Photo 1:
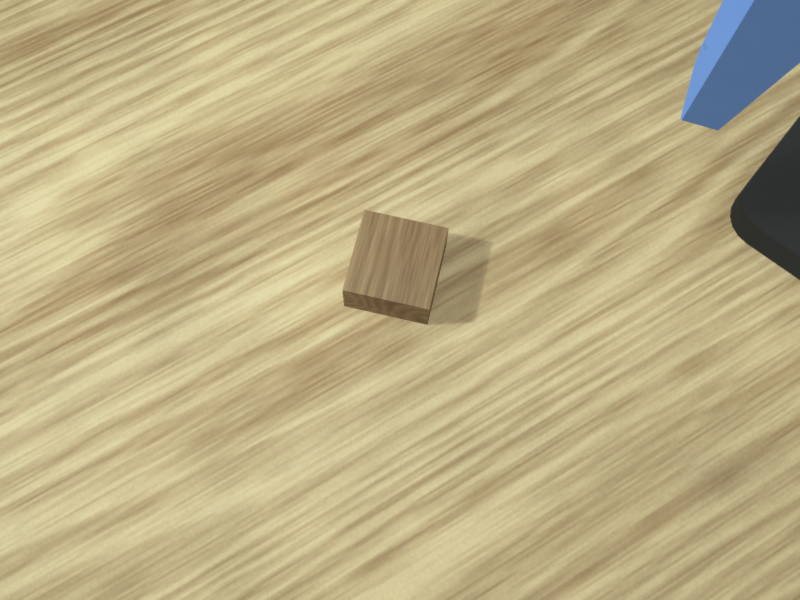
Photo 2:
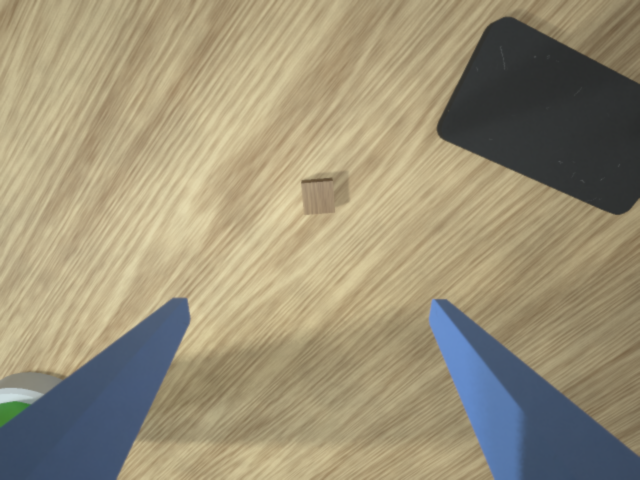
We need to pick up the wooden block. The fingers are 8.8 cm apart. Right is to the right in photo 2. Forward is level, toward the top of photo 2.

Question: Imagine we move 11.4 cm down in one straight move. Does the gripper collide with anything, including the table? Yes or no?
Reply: No
